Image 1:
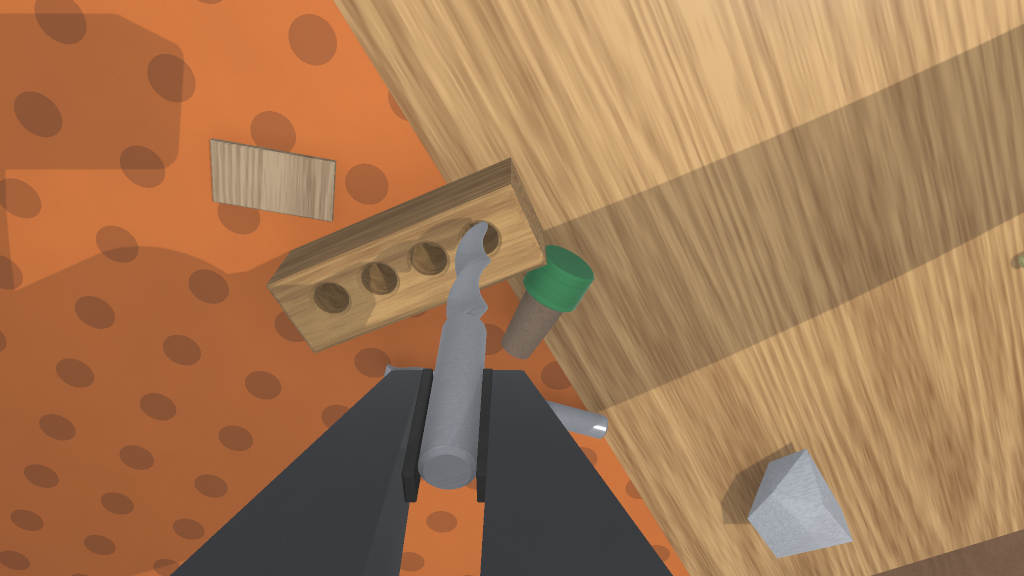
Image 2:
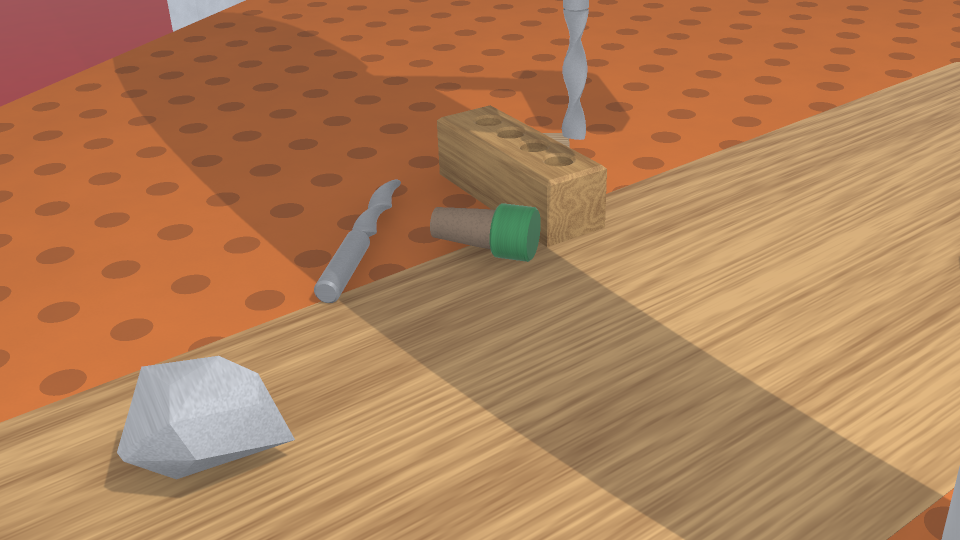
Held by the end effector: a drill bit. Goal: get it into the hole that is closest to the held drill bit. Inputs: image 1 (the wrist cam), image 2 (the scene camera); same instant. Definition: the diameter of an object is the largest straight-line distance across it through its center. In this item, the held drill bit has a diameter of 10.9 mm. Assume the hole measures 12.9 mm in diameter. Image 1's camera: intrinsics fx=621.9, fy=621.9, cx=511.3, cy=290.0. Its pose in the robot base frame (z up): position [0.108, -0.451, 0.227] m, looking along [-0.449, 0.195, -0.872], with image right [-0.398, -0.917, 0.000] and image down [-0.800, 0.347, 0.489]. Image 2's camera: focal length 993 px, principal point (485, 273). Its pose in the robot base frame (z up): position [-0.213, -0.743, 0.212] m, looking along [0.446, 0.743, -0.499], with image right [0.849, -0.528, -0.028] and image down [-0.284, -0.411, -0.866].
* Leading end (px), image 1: (476, 234)
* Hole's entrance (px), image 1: (479, 240)
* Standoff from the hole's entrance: 10.1 mm
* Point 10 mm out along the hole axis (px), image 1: (478, 253)
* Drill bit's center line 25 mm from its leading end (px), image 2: (574, 83)
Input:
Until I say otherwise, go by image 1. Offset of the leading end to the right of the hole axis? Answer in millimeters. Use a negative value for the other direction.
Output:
-1.5
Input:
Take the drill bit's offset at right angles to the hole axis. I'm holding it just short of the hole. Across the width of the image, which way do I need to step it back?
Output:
To the right.
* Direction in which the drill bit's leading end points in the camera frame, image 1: [0.00, -0.49, 0.87]
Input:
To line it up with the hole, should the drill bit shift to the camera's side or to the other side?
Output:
the other side
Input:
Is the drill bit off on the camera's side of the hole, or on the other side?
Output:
the camera's side
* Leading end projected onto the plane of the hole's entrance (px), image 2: (573, 157)
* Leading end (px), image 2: (573, 136)
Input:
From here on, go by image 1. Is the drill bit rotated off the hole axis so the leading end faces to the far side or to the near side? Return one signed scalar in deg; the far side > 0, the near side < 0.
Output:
0.0
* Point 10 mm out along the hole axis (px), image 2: (558, 138)
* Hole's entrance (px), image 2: (558, 159)
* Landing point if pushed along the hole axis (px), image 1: (477, 222)
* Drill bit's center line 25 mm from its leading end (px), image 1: (471, 269)
